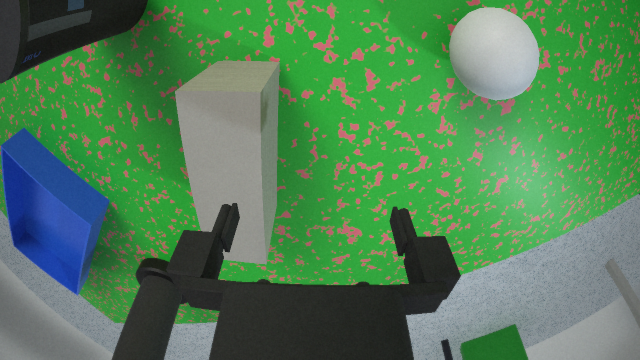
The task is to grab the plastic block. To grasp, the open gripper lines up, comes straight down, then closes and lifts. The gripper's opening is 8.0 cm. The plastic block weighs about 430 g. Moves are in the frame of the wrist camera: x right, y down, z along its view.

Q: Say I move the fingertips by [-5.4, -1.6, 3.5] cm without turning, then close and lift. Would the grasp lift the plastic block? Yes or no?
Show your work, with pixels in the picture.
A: Open fingertips: [179, 179] and [293, 182]
Their height above the table: 6.4 cm
Way in: clear.
The fingers overlap it by 1.1 cm from their tips.
Width at the pads: 4.8 cm
Once gripped, the pads press on it head-on.
Weight: about 430 g
Center of mass: [239, 163], 0.3 cm horizontally from the middle of where it's gripped
The pads can hold that.
Answer: Yes
